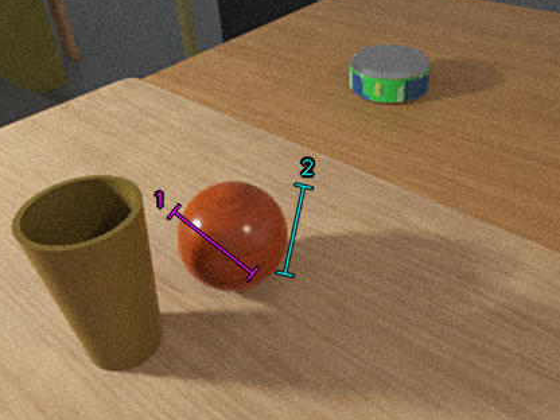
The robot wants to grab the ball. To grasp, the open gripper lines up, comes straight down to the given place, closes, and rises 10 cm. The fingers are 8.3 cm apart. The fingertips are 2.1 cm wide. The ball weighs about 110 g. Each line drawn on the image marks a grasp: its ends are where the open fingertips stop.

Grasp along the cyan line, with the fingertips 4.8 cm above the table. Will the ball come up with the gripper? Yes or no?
No
